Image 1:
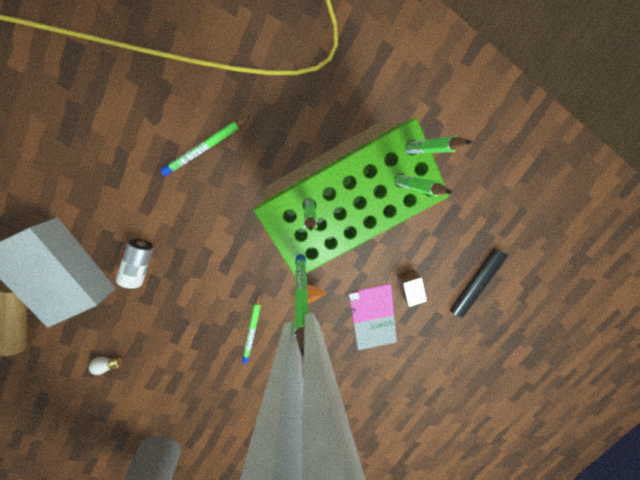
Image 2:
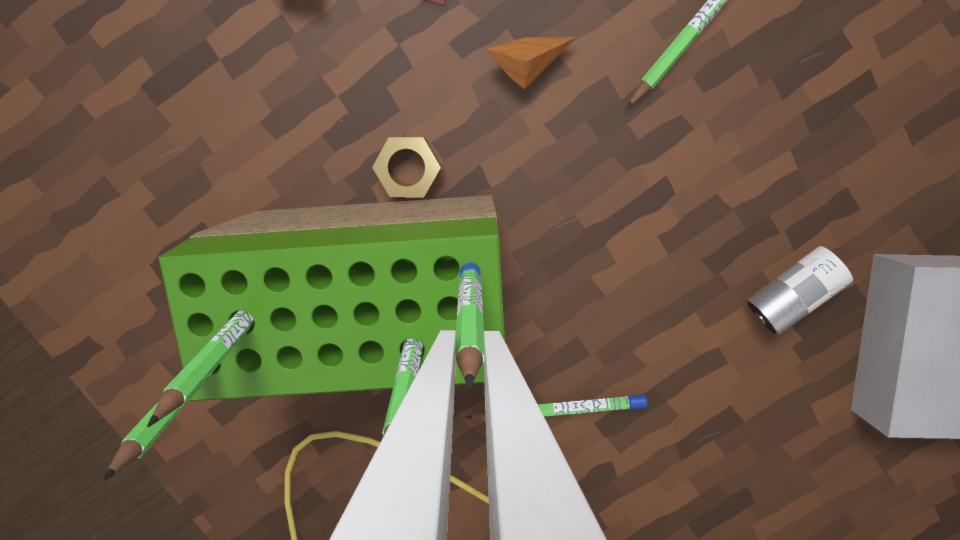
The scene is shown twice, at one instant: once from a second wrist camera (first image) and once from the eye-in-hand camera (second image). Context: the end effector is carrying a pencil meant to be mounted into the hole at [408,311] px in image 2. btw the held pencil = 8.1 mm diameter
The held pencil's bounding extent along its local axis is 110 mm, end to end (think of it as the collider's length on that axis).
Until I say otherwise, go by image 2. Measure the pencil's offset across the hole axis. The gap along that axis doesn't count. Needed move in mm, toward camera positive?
-21.0 mm
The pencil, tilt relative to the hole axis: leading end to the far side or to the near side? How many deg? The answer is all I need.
4° to the far side
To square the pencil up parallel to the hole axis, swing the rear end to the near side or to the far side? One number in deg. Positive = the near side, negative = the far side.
-4
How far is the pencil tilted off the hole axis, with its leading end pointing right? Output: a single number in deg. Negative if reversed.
1
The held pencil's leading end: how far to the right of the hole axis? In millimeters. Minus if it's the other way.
22.2
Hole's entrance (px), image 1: (320, 224)
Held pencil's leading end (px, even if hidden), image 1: (300, 258)
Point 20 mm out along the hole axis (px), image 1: (321, 230)
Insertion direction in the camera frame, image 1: [-0.05, -0.27, 0.96]
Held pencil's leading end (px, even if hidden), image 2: (470, 271)
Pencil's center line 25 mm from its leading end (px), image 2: (470, 288)
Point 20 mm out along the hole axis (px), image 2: (403, 331)
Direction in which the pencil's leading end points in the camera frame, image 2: [-0.01, -0.23, 0.97]
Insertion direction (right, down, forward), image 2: [-0.01, -0.29, 0.96]
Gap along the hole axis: 1.3 mm
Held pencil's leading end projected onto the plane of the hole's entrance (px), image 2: (470, 270)
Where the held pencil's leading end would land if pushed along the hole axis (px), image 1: (300, 257)
